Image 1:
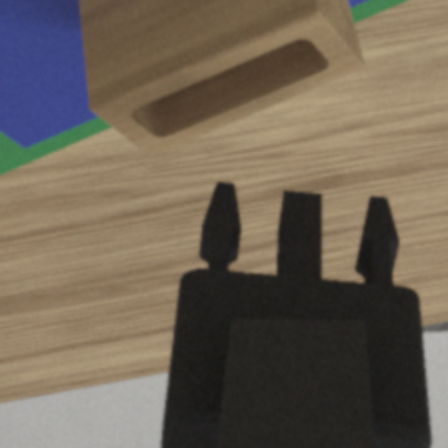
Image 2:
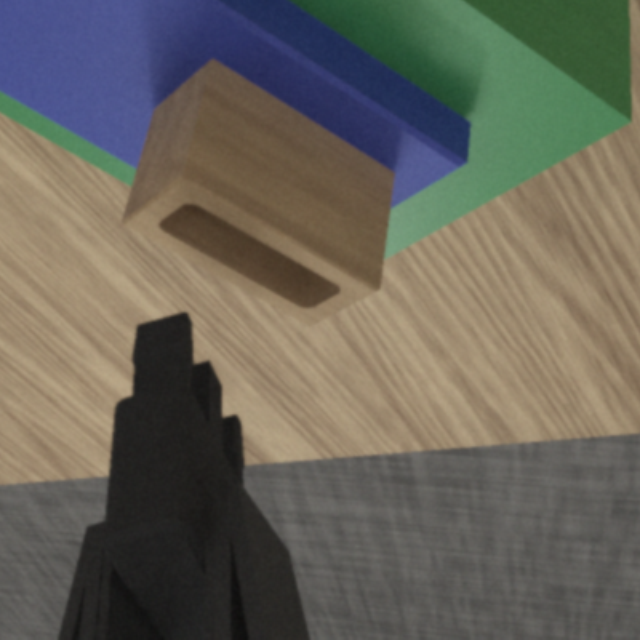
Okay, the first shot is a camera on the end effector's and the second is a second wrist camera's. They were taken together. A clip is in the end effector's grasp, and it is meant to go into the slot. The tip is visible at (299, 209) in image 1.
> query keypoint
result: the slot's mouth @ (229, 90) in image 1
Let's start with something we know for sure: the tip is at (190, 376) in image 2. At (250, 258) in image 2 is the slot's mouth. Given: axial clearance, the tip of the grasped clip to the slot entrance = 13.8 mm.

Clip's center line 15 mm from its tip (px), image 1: (298, 291)
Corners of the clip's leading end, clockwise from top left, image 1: (216, 181), (388, 197), (380, 237), (211, 221)
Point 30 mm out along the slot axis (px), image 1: (265, 291)
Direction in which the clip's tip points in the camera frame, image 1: [0.00, -0.58, 0.81]
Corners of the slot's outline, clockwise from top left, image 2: (153, 226), (188, 200), (345, 289), (307, 311)
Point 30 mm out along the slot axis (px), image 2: (211, 451)
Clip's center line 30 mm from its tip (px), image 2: (188, 547)
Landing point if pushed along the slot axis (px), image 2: (209, 296)
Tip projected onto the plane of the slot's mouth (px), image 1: (282, 125)
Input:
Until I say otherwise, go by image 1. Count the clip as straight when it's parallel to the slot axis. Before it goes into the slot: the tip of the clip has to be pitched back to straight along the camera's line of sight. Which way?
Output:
Toward the lens
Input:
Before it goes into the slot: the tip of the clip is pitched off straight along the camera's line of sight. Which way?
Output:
Away from the lens
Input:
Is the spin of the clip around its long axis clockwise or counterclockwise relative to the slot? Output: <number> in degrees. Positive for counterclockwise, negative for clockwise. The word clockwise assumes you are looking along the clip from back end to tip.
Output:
-34
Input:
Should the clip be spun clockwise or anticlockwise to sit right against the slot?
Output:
anticlockwise
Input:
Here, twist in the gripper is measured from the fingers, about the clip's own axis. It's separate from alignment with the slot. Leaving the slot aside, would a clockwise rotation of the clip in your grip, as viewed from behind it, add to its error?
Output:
Yes
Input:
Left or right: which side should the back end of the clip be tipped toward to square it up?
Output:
Right
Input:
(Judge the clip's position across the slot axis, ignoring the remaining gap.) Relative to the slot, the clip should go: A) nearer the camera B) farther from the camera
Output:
A
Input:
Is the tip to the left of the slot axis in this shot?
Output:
No
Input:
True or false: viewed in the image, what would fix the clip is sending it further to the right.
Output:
False
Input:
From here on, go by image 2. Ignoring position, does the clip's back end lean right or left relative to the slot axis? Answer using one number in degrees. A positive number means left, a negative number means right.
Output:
-8
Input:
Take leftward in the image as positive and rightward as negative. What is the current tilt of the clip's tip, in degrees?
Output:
8°
